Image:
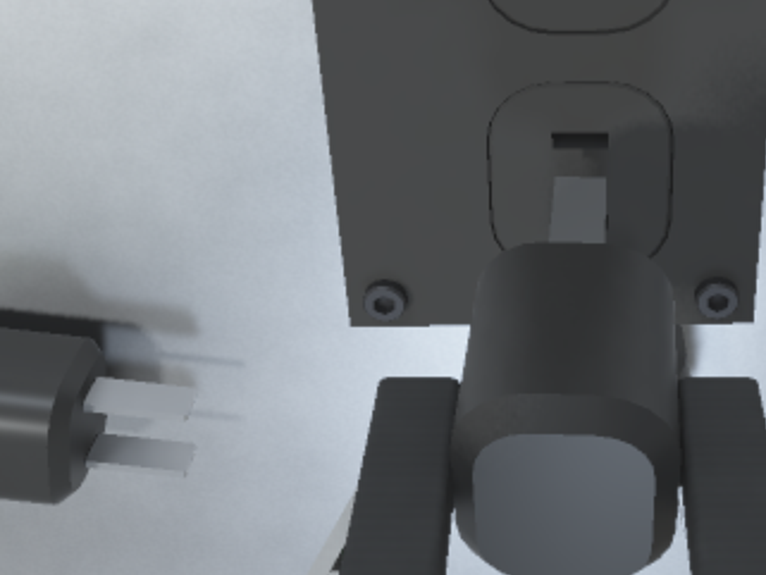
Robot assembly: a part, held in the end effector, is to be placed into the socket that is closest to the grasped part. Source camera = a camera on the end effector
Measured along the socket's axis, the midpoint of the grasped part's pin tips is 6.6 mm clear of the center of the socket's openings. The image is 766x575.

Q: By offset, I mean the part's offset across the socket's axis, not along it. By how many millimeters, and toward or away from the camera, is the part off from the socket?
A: 1.5 mm away from the camera.
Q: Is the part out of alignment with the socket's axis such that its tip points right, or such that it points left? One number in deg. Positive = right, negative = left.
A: 3
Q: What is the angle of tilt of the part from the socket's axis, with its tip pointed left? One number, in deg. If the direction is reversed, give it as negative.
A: -3
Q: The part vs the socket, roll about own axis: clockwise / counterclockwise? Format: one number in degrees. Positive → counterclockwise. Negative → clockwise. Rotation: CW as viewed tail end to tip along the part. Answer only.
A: -1
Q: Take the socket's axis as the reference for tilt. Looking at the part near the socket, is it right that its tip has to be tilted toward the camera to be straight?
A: No
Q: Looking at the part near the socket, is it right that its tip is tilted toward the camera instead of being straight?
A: Yes
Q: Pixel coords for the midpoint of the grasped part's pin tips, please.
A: [580, 221]
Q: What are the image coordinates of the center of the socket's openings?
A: [580, 182]
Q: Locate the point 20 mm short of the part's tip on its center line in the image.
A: [574, 335]
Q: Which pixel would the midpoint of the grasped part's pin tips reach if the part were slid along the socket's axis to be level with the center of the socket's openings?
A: [580, 191]
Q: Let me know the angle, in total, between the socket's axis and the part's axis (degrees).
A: 4
